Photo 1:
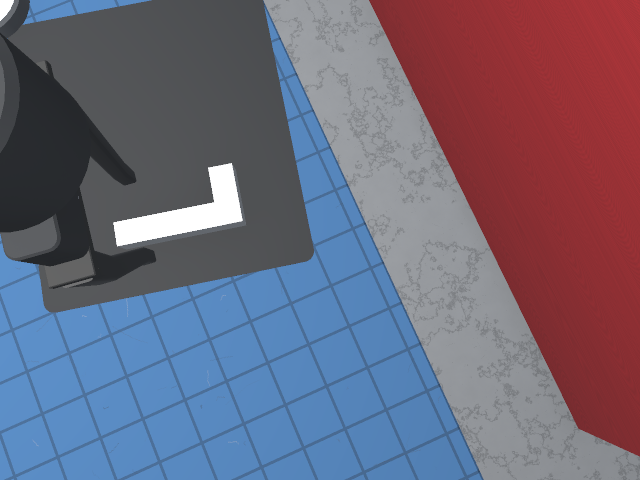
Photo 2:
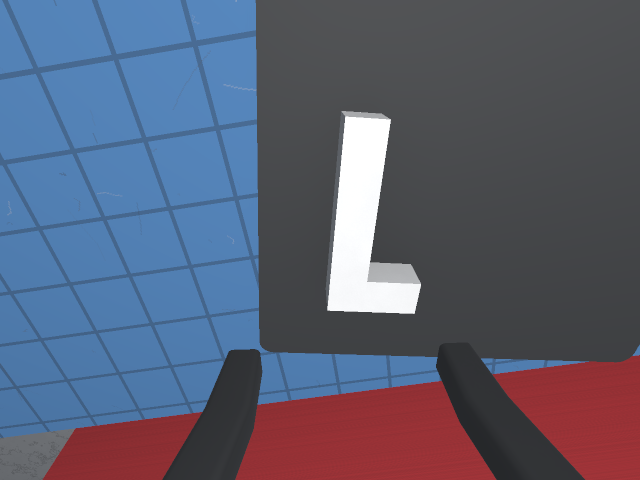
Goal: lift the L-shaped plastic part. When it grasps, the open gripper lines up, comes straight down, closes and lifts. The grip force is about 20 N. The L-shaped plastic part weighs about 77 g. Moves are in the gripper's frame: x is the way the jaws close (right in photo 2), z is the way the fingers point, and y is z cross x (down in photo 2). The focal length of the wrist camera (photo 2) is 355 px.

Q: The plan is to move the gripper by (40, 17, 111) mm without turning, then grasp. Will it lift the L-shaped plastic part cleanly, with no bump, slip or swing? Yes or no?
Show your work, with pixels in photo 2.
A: Open fingertips: (353, 241) and (440, 239)
Their height above the table: 19 mm
Way in: a finger hits the L-shaped plastic part at (354, 240).
Answer: No

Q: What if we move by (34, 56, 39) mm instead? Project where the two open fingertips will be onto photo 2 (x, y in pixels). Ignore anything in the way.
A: (355, 387) and (466, 383)

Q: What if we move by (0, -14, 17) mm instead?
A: (264, 289) and (425, 284)
